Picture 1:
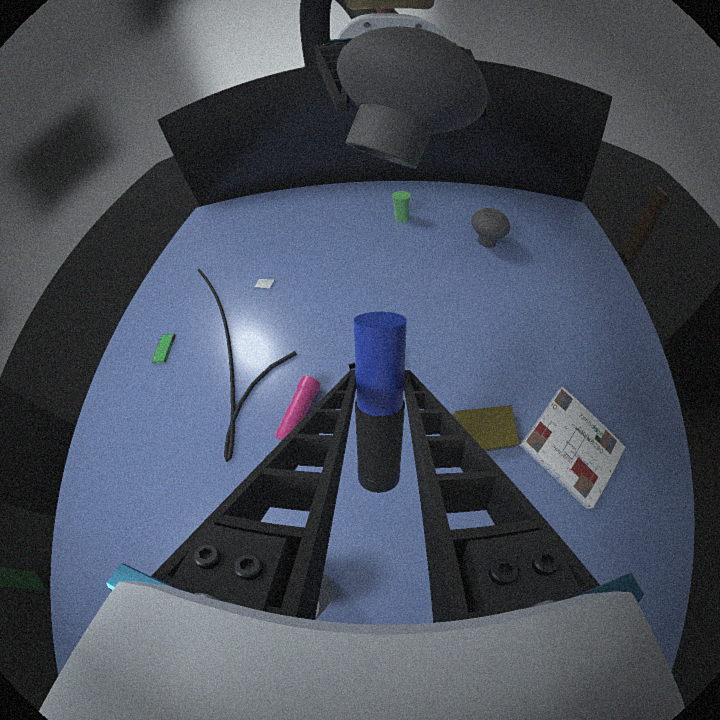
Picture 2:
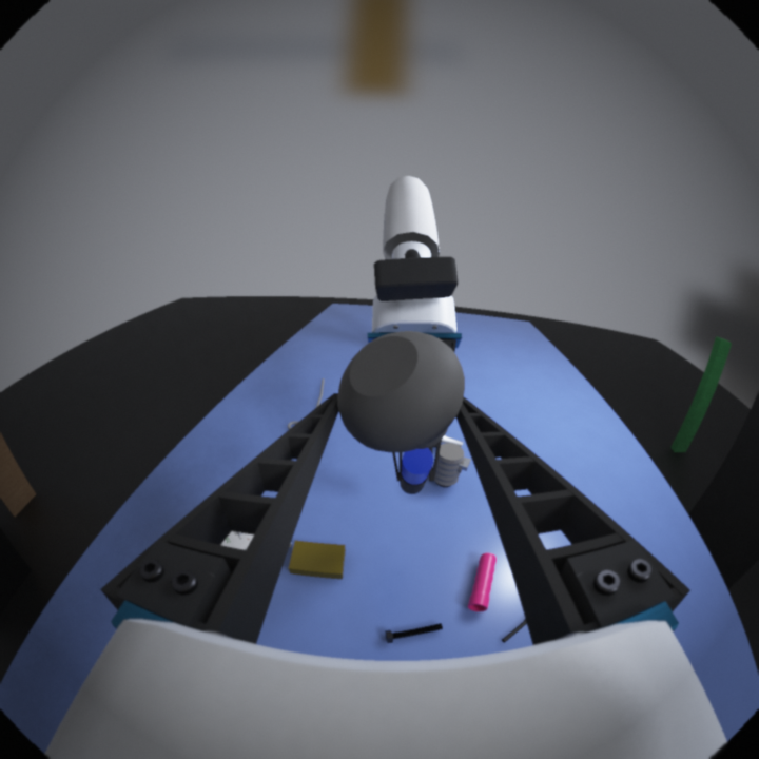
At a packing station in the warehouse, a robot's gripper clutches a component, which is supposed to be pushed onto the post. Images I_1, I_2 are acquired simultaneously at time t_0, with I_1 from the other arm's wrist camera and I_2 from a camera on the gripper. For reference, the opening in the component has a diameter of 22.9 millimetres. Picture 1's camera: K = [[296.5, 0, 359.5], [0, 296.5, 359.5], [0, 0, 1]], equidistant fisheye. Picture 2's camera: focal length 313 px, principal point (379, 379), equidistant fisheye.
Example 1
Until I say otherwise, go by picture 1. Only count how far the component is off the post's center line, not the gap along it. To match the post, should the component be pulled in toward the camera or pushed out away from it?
Pushed out
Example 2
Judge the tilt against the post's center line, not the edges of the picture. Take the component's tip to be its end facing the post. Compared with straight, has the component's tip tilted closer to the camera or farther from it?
Farther from the camera.
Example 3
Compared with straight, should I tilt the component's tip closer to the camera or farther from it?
Closer to the camera.
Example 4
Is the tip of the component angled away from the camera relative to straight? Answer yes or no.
yes
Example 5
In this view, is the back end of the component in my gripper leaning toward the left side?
No
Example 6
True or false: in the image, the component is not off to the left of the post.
True
